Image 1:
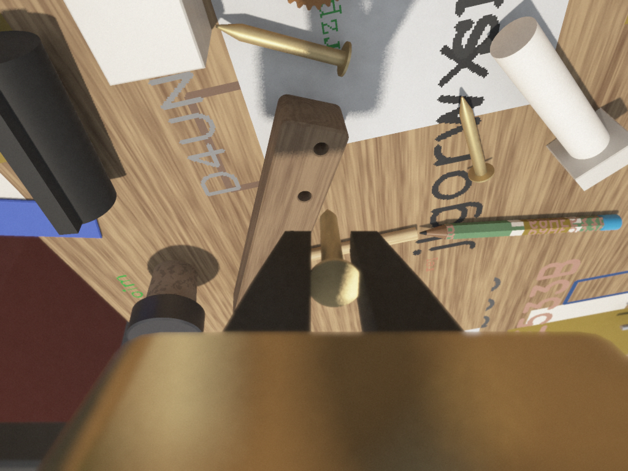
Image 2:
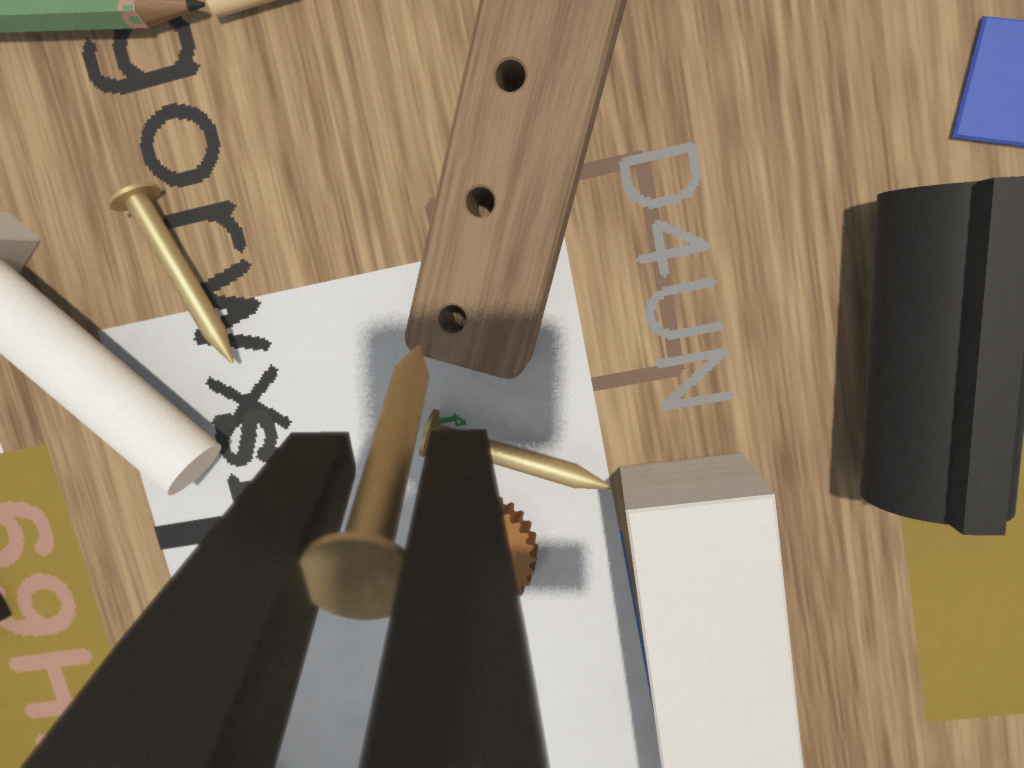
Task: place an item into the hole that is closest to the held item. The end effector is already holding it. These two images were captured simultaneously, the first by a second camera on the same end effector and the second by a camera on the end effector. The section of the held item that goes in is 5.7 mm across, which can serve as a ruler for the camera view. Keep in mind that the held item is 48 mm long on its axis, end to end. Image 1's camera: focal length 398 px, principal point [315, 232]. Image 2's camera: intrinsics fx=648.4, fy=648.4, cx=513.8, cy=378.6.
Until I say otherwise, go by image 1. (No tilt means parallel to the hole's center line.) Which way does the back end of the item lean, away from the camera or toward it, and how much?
Toward the camera, 24 degrees.
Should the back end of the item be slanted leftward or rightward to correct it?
It should be slanted rightward.
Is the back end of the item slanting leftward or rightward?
It slants leftward.
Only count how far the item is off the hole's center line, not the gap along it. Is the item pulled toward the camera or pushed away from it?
pulled
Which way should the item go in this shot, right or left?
It should go right.
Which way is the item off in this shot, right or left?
It's off to the left.
